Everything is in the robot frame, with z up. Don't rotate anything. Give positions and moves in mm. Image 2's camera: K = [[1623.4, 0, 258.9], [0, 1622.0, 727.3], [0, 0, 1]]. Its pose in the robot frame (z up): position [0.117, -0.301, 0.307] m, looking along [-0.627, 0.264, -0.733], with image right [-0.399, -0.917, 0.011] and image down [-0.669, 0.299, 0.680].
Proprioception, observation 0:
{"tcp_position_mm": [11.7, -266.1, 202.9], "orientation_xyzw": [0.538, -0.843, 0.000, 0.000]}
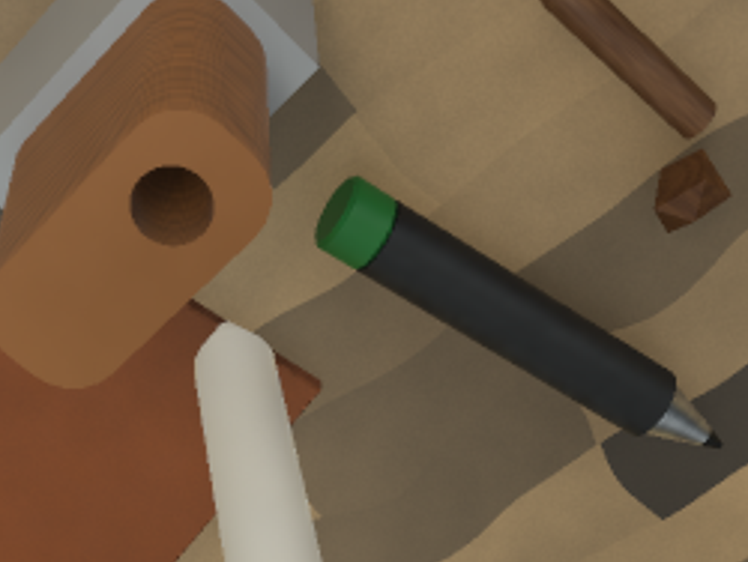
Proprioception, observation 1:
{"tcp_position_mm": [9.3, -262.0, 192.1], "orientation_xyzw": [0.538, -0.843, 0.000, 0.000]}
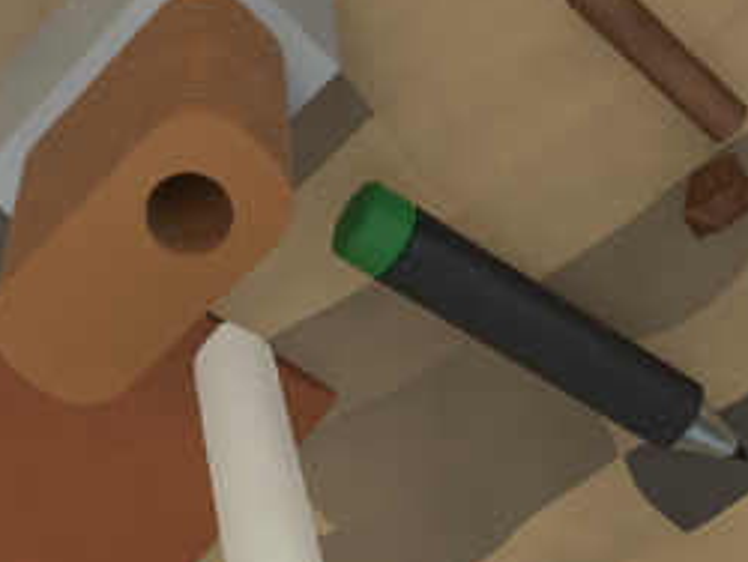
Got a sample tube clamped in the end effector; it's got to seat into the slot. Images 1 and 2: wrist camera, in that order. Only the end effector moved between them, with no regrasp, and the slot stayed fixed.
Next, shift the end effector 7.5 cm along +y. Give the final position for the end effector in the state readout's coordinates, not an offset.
[9.3, -187.0, 192.1]
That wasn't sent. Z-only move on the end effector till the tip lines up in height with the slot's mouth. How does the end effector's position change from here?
[0.0, 0.0, -7.0]
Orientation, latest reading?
[0.538, -0.843, 0.000, 0.000]
